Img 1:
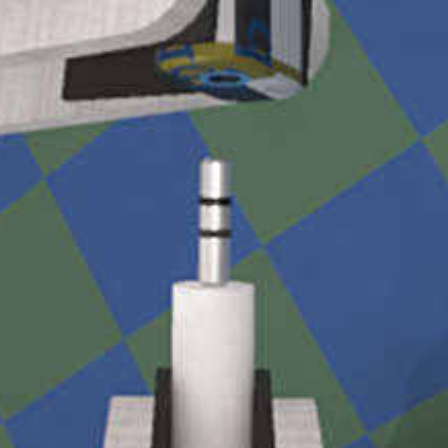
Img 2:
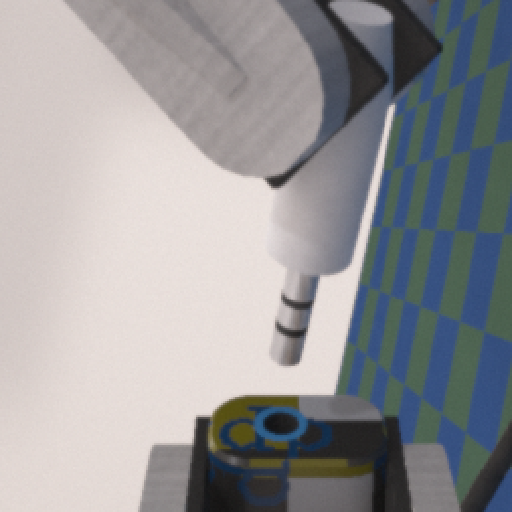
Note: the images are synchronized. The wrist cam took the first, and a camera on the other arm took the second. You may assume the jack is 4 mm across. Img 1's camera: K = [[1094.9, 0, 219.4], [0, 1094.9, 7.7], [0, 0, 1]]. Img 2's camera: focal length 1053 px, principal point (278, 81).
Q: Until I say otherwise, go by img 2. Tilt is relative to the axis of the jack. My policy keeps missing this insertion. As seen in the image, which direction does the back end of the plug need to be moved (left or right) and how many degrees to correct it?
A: Left, 10 degrees
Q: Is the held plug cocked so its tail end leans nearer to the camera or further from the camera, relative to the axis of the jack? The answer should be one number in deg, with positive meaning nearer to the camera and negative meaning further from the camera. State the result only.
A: 6
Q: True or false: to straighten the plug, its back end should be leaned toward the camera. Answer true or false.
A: false
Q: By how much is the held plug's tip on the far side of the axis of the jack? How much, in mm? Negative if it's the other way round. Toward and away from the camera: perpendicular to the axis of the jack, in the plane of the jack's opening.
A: -1.3
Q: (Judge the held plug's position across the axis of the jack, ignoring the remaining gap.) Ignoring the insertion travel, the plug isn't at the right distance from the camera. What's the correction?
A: Move it farther from the camera.
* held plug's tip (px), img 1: (216, 158)
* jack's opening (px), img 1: (225, 79)
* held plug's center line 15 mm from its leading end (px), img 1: (213, 294)
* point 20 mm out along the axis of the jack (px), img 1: (222, 256)
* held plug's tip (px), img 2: (284, 358)
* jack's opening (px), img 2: (280, 423)
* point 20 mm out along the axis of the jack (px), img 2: (281, 260)
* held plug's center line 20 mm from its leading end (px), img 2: (319, 197)
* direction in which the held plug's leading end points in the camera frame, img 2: [-0.17, 0.89, 0.42]
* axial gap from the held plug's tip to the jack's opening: 9.1 mm
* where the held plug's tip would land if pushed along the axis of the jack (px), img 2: (284, 431)
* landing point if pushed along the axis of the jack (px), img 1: (217, 81)
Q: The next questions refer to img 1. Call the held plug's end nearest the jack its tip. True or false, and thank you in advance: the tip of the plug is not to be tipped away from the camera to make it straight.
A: False
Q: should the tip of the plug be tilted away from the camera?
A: yes
